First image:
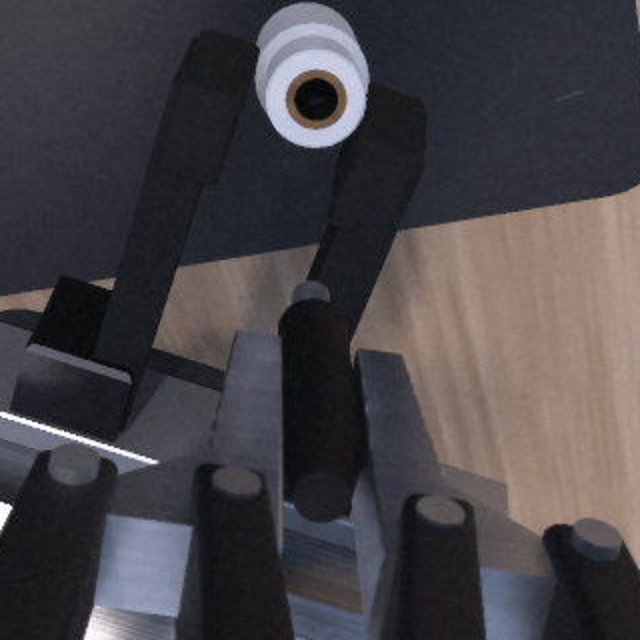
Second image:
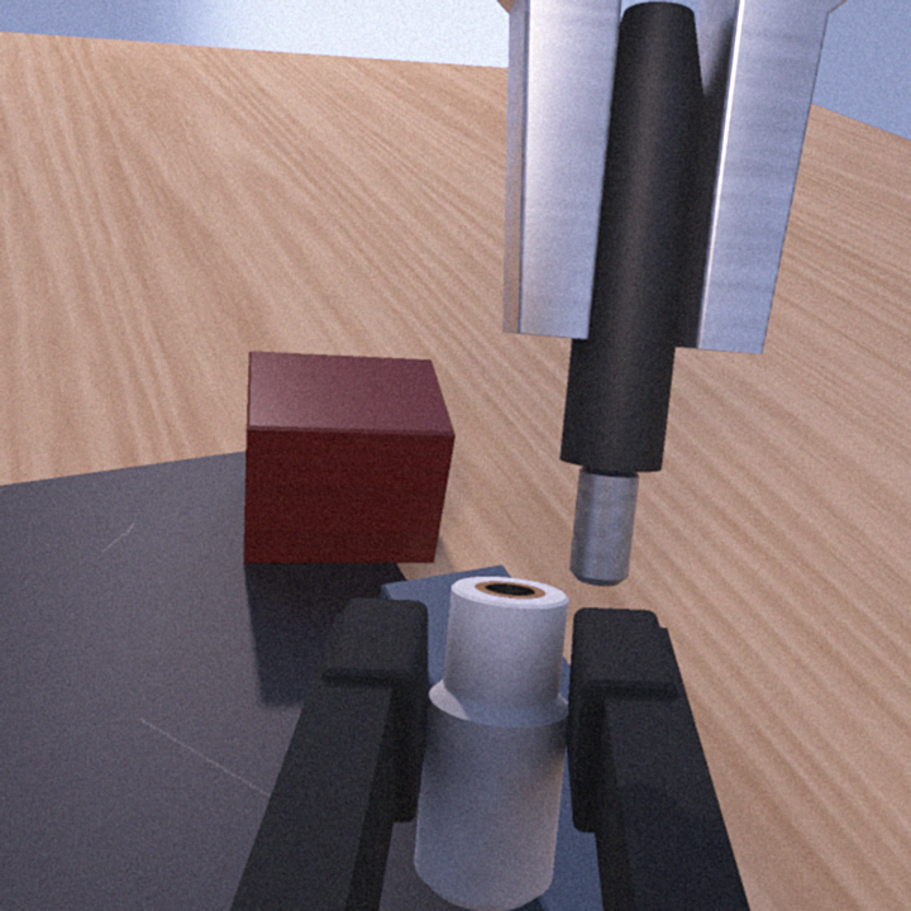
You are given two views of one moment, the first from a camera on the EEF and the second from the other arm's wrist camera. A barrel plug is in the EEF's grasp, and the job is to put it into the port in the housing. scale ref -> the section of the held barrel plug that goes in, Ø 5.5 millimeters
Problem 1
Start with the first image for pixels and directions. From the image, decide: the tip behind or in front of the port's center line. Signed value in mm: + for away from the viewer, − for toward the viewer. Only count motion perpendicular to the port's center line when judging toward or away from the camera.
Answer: 26.3
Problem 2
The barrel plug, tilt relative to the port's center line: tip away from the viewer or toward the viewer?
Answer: toward
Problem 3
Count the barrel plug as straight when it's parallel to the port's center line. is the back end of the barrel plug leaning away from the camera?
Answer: yes
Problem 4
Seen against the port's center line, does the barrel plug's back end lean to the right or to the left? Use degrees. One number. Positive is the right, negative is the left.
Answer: -1
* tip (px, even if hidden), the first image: [310, 296]
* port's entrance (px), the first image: [316, 99]
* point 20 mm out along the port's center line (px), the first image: [323, 134]
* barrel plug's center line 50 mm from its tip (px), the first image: [322, 497]
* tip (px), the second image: [597, 580]
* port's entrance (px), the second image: [510, 589]
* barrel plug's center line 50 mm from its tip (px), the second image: [658, 15]
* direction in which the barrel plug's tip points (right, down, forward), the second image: [-0.08, 0.99, 0.13]
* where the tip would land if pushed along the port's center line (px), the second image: [589, 660]
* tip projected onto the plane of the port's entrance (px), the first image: [308, 276]
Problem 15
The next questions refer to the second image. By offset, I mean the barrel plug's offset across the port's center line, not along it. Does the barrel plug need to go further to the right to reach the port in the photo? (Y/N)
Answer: N
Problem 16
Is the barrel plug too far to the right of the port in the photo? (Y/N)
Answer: Y
